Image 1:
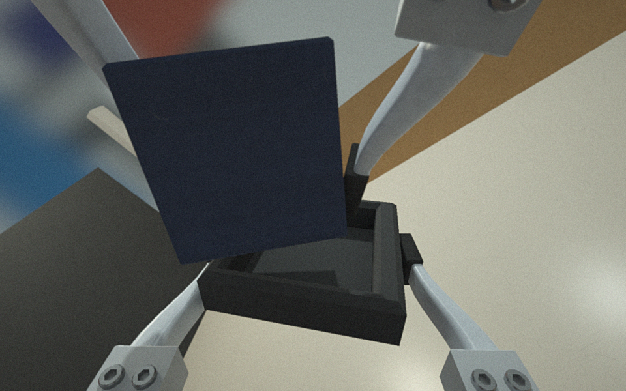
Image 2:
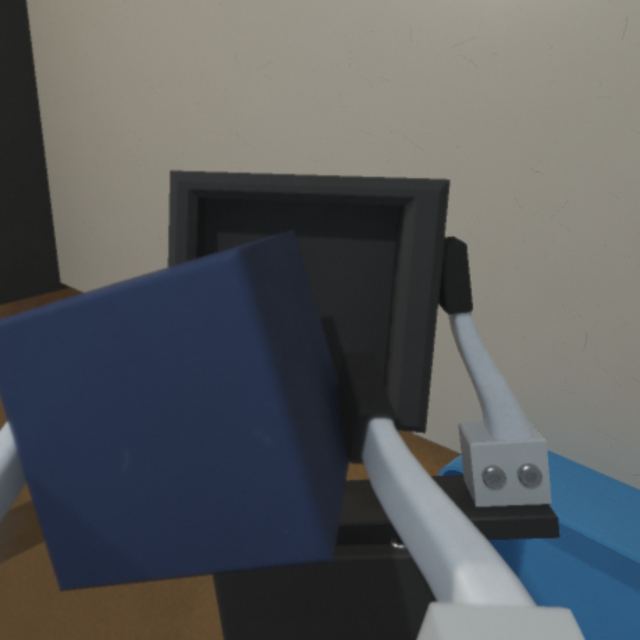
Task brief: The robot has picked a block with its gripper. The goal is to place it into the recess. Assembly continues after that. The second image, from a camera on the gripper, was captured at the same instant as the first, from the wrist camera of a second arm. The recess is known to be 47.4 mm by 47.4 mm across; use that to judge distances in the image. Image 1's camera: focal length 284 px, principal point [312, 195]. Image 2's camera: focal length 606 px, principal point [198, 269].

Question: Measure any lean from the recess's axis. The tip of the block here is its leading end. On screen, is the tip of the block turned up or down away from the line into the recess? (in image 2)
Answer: down
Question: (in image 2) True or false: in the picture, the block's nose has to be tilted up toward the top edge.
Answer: True
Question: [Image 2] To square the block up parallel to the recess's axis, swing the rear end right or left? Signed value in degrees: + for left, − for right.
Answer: -7
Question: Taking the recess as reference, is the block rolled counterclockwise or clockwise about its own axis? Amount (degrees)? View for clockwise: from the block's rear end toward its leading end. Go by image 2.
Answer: 20° counterclockwise
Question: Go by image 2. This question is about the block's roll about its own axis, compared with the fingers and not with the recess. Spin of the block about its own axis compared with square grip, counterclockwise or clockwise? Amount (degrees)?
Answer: 19° counterclockwise
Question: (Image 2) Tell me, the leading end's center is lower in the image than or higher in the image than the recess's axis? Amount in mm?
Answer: 9 mm lower
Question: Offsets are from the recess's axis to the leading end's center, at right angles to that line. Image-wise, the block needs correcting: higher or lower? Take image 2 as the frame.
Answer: Higher
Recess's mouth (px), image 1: [312, 230]
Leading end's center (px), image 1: [267, 212]
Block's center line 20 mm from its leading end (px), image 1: [255, 155]
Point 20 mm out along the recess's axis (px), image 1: [311, 183]
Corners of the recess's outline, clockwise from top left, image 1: [272, 194], [376, 205], [374, 287], [225, 264]
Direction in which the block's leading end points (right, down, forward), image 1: [0.11, 0.89, 0.44]
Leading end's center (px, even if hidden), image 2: [226, 354]
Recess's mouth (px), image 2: [292, 303]
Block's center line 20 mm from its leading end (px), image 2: [199, 380]
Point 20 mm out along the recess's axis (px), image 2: [288, 323]
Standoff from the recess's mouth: 13 mm
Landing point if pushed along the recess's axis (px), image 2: [234, 339]
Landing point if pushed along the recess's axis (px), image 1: [269, 242]
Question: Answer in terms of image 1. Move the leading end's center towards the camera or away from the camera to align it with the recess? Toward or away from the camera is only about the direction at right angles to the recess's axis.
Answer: Away
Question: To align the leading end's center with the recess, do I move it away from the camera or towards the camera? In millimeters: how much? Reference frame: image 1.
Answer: 6 mm away
